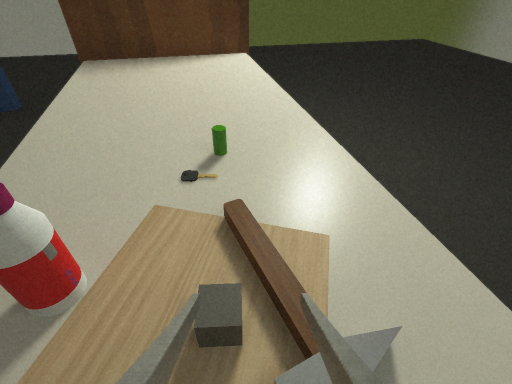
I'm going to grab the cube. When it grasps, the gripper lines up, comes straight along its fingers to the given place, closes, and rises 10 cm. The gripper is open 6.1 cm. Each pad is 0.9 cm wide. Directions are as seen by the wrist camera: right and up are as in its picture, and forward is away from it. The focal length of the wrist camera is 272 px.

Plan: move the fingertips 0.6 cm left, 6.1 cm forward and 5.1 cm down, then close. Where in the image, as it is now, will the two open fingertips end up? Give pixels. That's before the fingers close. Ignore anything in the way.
[208, 331] and [281, 331]

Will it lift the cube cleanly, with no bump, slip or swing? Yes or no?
No
